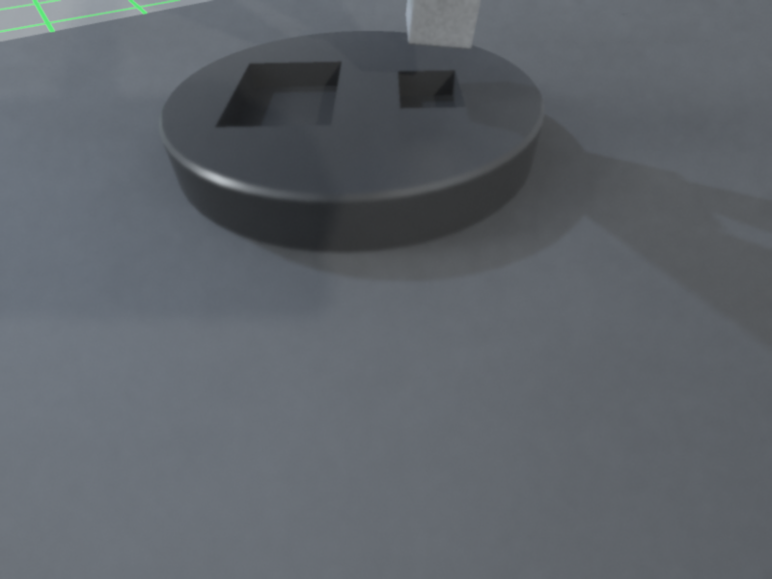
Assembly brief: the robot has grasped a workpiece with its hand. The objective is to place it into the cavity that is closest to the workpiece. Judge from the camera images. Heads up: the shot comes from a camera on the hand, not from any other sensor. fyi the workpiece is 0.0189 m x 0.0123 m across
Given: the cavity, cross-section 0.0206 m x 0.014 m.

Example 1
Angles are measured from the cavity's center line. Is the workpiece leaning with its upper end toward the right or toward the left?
Its upper end is leaning toward the right.

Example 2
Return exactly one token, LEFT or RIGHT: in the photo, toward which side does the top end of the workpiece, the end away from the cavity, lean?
RIGHT

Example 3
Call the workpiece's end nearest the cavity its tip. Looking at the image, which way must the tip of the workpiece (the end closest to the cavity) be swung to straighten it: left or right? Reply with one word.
right

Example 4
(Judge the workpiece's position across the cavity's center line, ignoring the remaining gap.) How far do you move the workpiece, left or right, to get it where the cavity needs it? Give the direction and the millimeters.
0.7 mm left
